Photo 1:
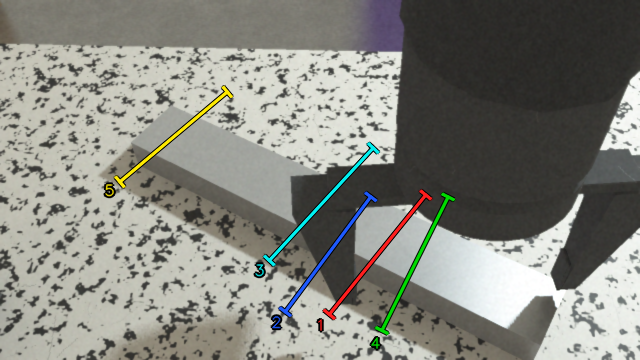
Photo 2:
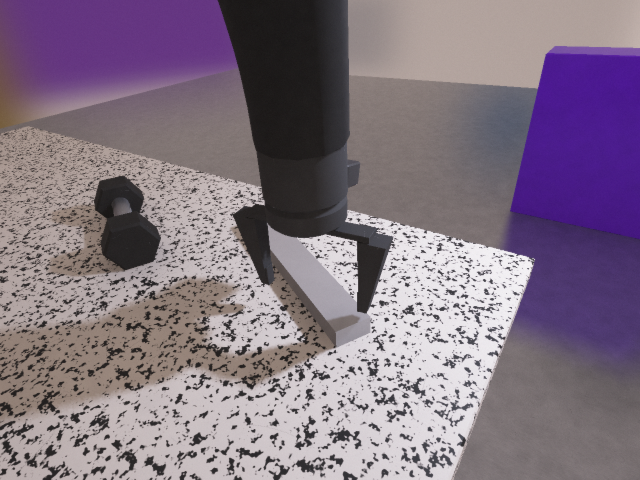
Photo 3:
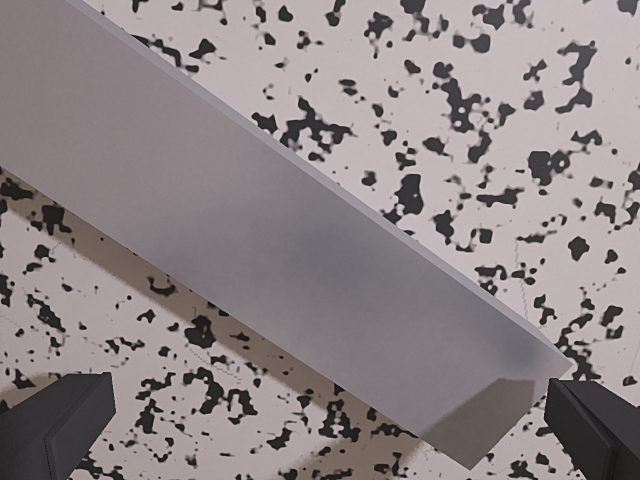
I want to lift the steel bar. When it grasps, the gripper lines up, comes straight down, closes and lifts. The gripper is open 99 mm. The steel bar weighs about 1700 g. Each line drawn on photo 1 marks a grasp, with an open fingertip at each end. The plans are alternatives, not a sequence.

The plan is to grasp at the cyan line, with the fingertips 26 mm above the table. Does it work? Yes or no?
No

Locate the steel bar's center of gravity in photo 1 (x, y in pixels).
(328, 218)

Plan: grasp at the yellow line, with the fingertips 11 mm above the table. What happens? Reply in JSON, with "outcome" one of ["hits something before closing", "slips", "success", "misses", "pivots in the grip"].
{"outcome": "pivots in the grip"}
